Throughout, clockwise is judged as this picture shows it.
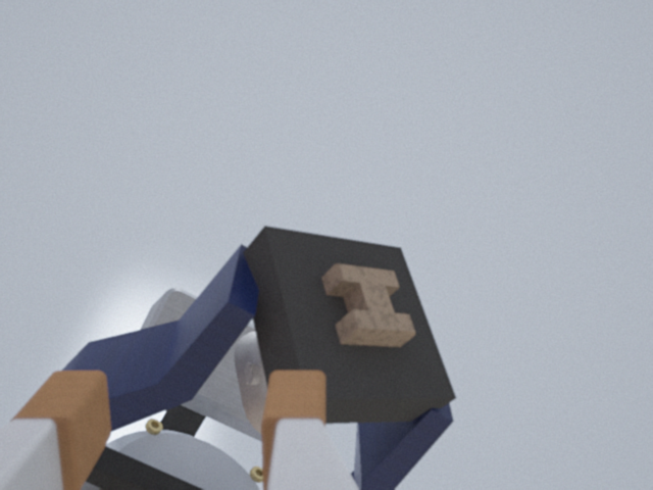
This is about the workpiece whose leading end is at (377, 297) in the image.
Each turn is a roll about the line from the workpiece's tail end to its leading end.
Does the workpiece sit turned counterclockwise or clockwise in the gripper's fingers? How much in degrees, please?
Counterclockwise, 27.4 degrees
